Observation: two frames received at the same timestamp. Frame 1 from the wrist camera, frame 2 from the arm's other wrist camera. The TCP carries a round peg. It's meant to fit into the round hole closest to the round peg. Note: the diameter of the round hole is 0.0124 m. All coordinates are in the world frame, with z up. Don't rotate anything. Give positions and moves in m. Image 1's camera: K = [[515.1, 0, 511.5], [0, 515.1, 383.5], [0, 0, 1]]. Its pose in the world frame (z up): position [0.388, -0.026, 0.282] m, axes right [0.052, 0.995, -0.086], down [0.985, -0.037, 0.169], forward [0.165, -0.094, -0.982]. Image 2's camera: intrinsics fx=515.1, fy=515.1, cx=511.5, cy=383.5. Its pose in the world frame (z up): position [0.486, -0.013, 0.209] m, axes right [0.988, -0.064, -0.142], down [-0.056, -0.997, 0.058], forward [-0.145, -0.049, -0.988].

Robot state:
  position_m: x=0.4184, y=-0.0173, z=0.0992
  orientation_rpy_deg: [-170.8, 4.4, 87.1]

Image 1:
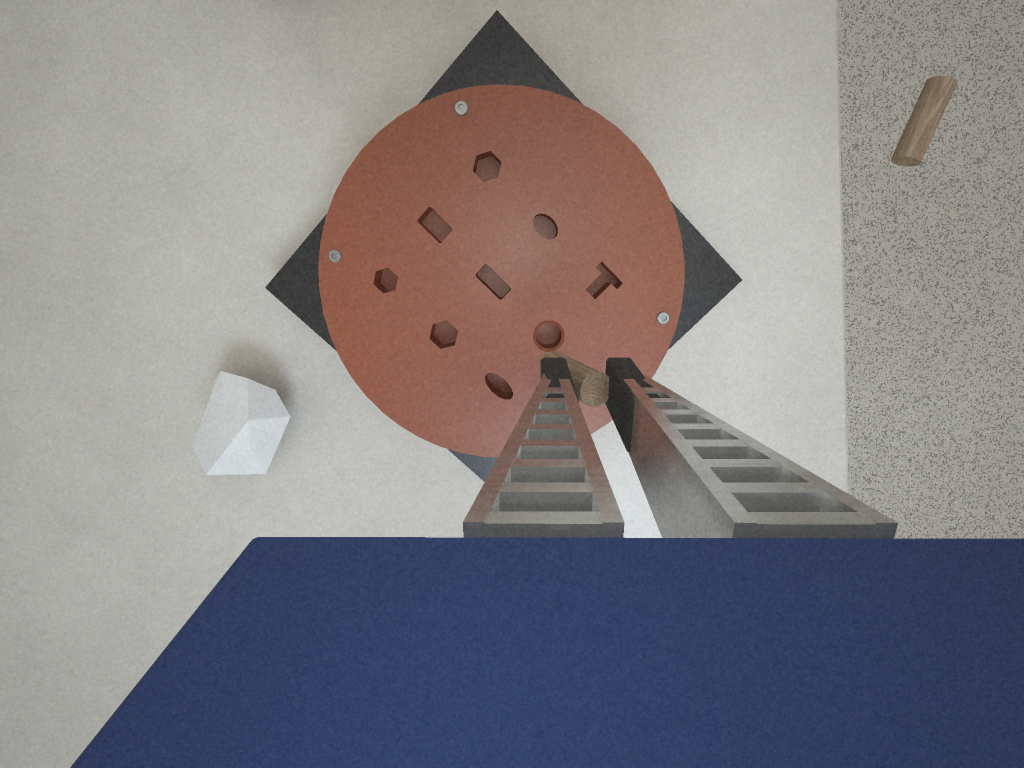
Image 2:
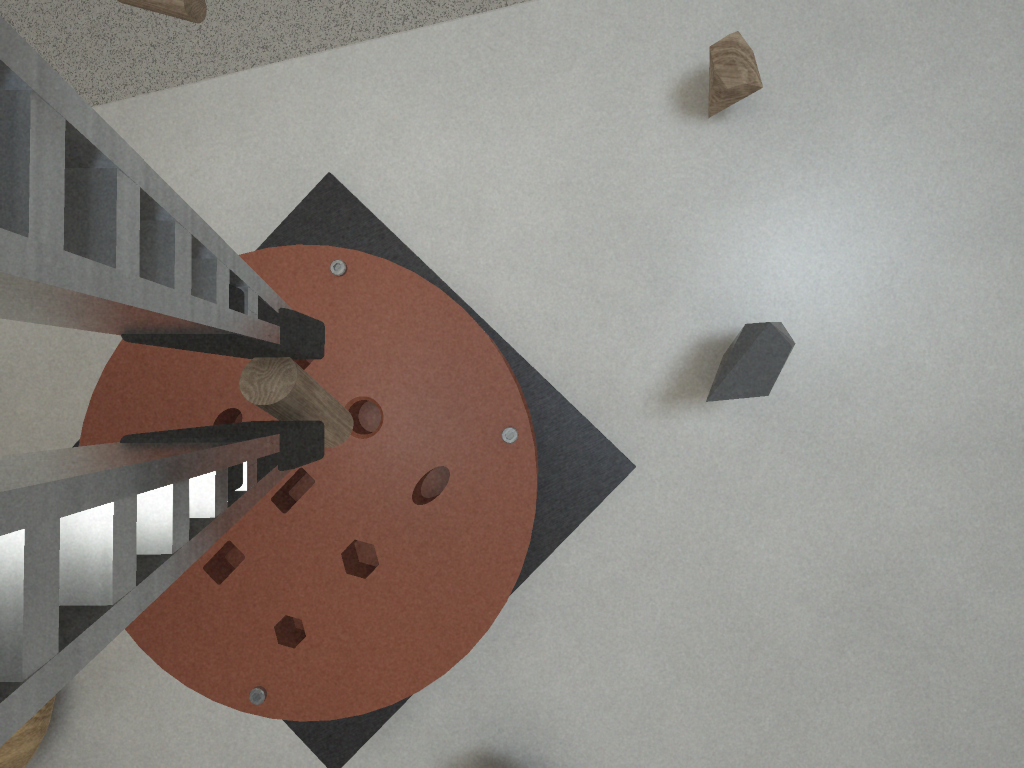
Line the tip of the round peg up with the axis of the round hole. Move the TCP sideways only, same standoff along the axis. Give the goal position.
x=0.4127, y=-0.0163, z=0.0996
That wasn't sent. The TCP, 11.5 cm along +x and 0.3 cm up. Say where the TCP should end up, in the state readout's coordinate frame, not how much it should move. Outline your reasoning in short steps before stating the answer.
Now at x=0.4184, y=-0.0173, z=0.0992
Move by x=0.1150, y=0.0000, z=0.0030
x: 0.4184 + 0.1150 = 0.5334
y: -0.0173 + 0.0000 = -0.0173
z: 0.0992 + 0.0030 = 0.1022
Final answer: x=0.5334, y=-0.0173, z=0.1022
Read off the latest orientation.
[-170.8, 4.4, 87.1]
